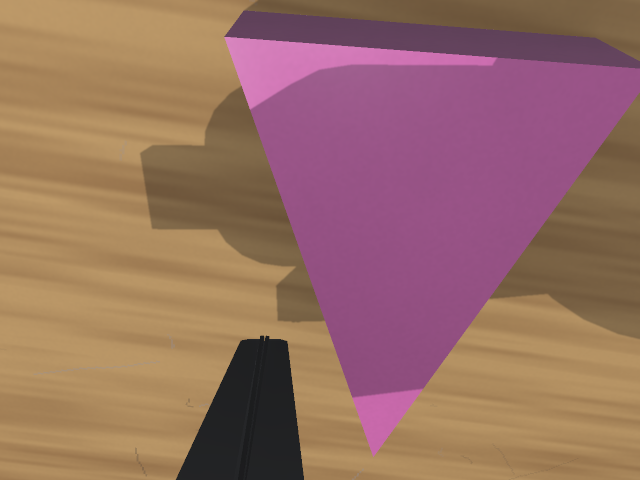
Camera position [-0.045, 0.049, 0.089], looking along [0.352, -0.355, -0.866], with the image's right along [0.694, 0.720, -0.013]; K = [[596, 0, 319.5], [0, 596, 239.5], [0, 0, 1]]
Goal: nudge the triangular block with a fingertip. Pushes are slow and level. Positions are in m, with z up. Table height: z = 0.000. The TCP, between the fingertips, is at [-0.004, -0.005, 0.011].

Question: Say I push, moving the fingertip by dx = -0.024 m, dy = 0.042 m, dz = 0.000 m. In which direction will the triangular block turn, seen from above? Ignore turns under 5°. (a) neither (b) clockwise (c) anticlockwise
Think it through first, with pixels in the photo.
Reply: The push goes from [265, 353] to [358, 79].
In the photo, it goes mostly up.
The center of mass is at [405, 196]. Projected to the push's height, it's at [406, 202].
The push's line passes left of the center of mass.
Pushing up, left of the center of mass, turns it clockwise.
Answer: b

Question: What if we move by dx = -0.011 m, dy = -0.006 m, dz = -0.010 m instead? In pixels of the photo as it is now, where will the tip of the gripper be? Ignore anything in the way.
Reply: [206, 299]
